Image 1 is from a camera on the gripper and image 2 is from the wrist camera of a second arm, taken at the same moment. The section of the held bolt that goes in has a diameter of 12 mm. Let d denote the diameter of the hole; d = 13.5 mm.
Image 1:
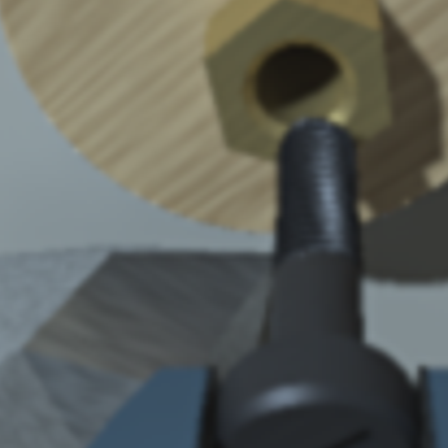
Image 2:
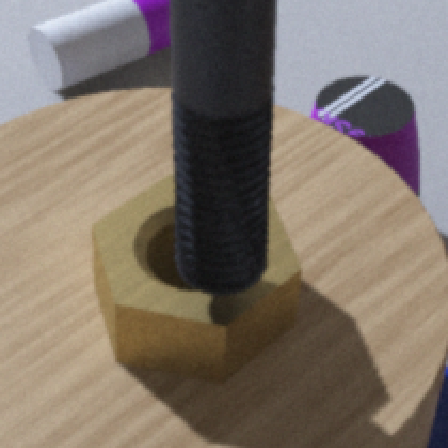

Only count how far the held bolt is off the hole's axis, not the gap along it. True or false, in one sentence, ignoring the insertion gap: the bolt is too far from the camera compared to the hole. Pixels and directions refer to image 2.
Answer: False, it is not too far from the camera.
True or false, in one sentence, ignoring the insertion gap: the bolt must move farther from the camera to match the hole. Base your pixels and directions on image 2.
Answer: True, it must move farther from the camera.
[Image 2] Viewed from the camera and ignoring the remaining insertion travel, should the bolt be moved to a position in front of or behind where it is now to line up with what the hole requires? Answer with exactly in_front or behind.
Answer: behind
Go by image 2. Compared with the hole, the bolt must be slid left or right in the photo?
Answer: Left
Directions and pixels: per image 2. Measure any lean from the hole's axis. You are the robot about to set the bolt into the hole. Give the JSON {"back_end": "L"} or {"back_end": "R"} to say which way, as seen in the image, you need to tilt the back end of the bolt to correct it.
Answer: {"back_end": "R"}
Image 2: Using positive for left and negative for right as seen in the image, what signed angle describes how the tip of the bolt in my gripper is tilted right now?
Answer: -2.0°
